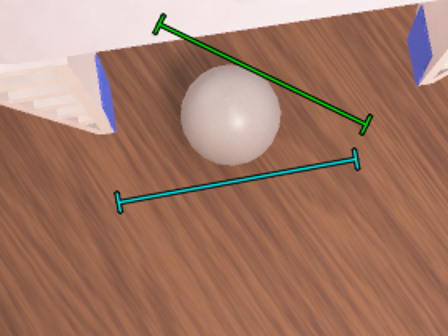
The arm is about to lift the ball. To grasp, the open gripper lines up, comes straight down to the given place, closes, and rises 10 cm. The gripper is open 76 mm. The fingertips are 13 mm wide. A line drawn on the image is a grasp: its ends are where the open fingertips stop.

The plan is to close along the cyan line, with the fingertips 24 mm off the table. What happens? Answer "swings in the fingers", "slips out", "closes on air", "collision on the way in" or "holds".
closes on air
